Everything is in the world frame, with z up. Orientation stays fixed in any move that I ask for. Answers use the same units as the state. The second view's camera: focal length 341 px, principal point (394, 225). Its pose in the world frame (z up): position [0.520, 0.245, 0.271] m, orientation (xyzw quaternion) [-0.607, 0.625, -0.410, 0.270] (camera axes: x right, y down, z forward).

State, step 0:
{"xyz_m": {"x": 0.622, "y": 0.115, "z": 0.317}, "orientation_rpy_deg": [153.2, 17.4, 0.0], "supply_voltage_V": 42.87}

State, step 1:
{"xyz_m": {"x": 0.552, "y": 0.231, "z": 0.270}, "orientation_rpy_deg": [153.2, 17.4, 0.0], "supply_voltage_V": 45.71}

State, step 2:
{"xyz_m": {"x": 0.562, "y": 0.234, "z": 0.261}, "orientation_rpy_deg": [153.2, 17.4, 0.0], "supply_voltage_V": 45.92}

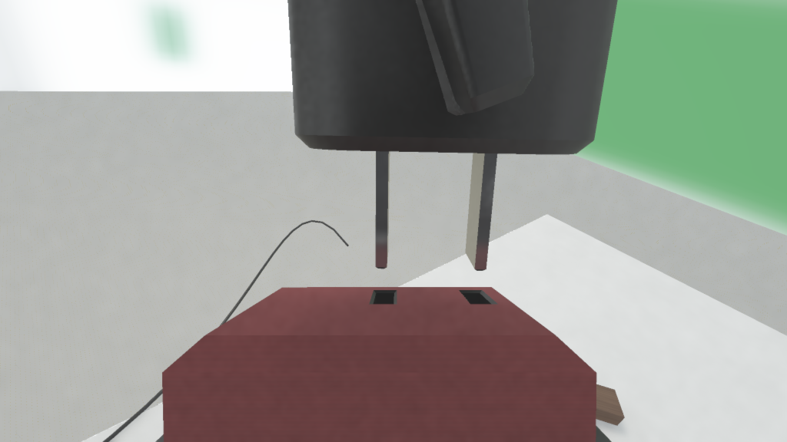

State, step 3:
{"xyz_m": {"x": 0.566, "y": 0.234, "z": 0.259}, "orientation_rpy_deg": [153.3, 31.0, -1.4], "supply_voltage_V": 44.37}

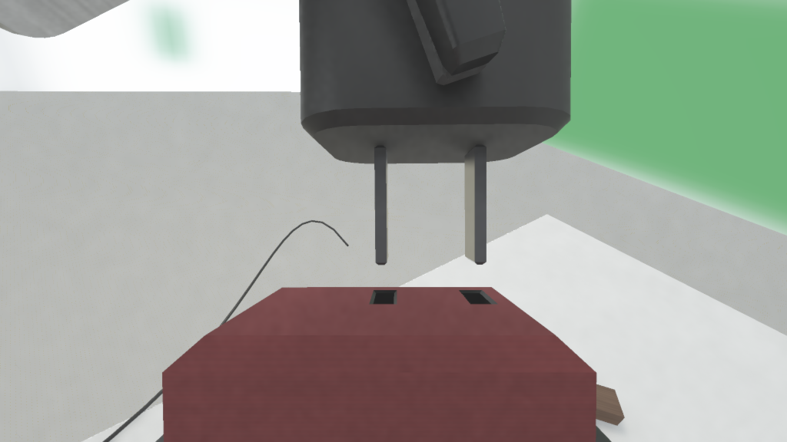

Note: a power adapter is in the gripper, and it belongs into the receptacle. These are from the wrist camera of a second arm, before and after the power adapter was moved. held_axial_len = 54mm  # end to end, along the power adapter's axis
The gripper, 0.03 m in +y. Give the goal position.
{"x": 0.566, "y": 0.264, "z": 0.259}
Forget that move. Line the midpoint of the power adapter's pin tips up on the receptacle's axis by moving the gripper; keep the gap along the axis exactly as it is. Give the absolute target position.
{"x": 0.566, "y": 0.234, "z": 0.259}
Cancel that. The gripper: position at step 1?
{"x": 0.552, "y": 0.231, "z": 0.270}
